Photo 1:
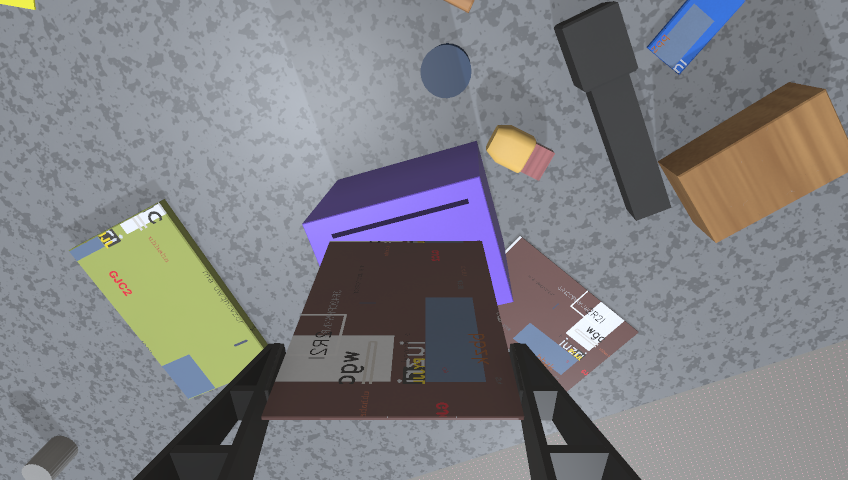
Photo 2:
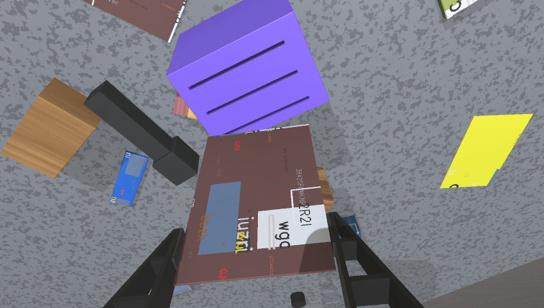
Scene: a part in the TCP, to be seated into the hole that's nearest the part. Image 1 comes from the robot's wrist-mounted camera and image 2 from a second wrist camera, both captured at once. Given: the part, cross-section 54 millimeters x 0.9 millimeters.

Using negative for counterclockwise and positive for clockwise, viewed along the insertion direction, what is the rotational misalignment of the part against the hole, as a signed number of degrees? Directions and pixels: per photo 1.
+17°

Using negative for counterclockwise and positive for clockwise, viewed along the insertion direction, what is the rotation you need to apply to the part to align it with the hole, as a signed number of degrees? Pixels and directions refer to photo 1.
-17°

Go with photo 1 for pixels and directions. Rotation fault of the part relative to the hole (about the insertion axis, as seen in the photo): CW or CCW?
CW

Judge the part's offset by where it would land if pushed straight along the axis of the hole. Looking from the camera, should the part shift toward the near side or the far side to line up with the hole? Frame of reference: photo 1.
Near side

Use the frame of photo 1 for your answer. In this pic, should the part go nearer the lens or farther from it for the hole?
Nearer

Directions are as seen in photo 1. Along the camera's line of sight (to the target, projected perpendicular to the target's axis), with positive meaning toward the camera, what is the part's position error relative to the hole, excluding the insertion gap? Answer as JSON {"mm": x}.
{"mm": -1.1}

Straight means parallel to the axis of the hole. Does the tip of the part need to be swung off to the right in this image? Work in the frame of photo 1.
Yes.

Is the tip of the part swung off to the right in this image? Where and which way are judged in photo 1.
No.

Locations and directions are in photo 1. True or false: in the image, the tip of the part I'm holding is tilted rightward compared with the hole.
False

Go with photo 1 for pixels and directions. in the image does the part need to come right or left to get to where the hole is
left
